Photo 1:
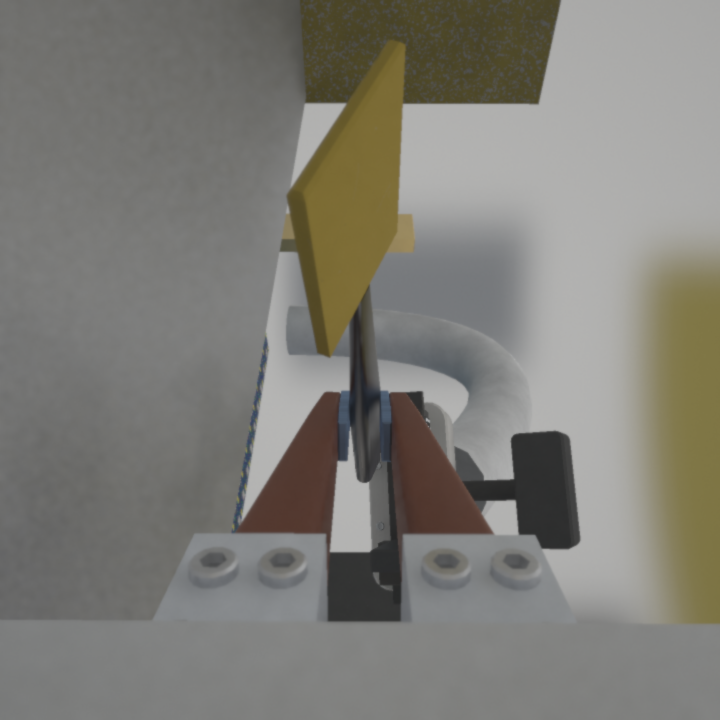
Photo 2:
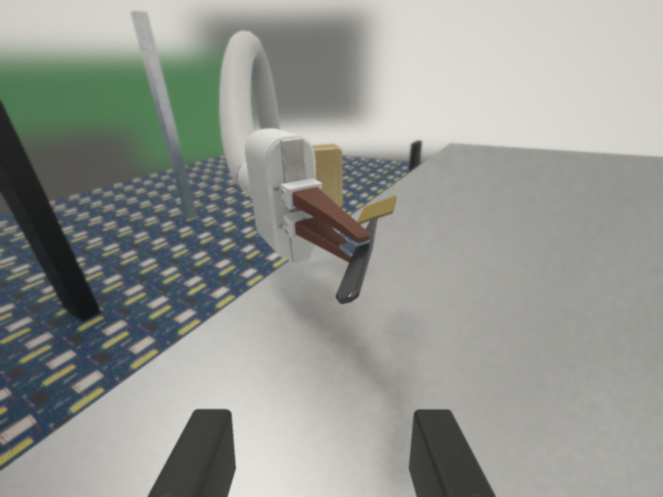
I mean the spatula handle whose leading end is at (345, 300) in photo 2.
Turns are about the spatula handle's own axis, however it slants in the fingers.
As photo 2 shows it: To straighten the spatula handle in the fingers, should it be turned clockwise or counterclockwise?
Clockwise

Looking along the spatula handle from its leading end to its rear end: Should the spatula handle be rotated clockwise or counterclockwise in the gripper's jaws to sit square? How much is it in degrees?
24 degrees clockwise

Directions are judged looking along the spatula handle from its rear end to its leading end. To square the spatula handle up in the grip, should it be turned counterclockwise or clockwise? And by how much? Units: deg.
24 degrees counterclockwise

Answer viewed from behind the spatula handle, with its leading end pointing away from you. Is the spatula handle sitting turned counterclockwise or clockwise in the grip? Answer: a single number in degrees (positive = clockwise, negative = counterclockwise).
24
